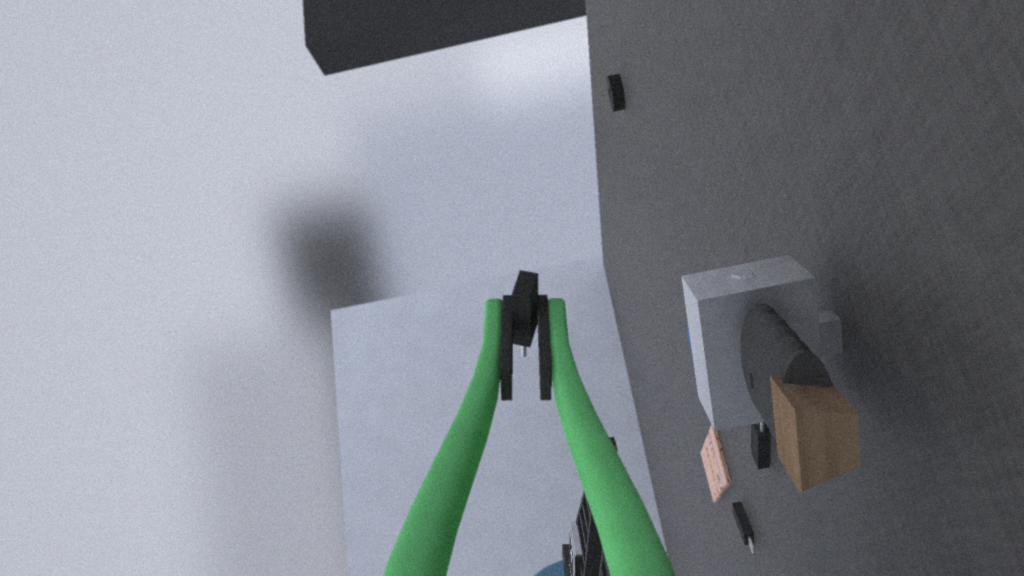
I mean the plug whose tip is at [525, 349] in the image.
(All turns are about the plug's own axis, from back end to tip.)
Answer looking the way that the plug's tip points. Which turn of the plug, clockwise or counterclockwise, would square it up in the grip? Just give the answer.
counterclockwise
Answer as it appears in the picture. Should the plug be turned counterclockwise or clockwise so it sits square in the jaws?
counterclockwise
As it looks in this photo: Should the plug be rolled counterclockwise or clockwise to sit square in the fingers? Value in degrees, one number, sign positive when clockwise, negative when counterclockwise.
-14
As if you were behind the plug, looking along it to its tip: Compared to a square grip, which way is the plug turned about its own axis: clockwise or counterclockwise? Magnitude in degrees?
clockwise, 14°
